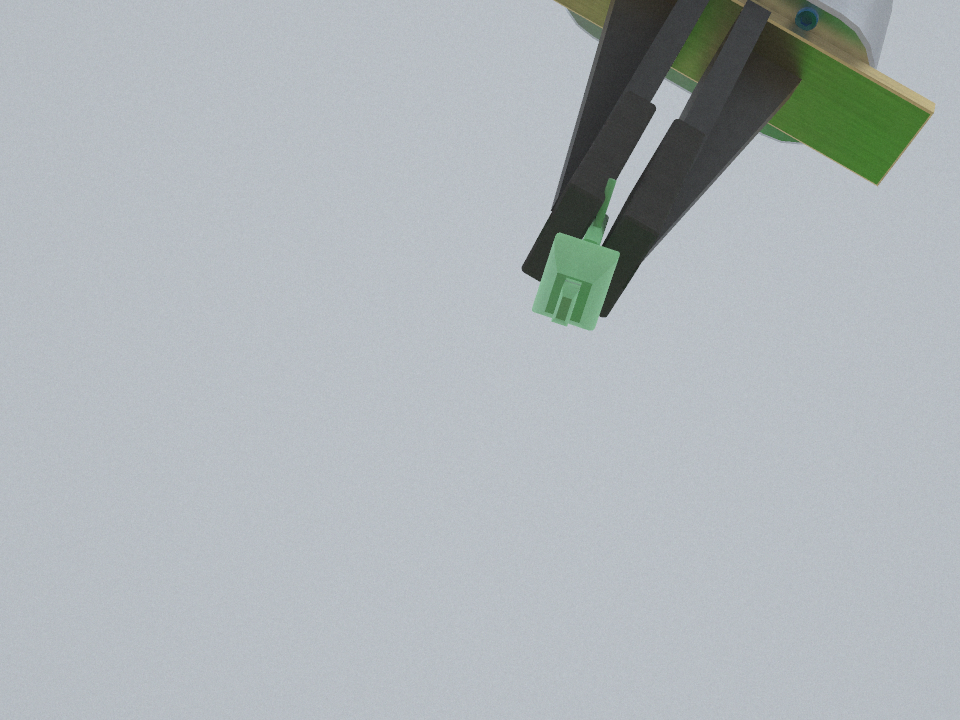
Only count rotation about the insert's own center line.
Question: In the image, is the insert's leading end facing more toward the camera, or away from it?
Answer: Toward
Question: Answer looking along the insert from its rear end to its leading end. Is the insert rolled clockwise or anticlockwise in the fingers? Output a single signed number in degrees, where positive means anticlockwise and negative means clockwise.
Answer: -12
